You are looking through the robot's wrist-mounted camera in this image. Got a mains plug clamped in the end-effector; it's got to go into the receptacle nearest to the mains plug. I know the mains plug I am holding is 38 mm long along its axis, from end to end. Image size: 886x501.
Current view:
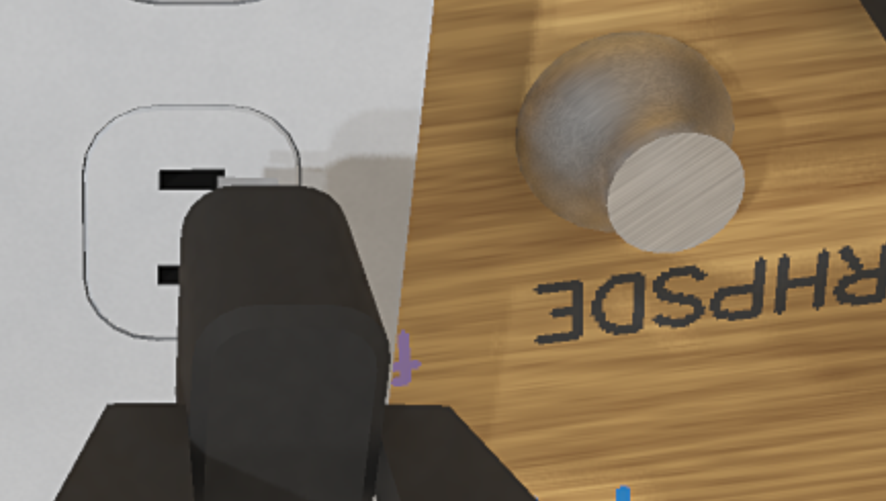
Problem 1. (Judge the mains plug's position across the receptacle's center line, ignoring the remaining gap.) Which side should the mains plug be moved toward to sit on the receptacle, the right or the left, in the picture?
left
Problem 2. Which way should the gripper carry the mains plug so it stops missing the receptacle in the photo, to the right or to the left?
It should carry it to the left.
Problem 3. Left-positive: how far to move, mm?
6 mm
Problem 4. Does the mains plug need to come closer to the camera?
No.
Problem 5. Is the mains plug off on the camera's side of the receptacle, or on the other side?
the camera's side
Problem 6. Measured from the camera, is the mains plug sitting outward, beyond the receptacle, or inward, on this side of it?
Inward
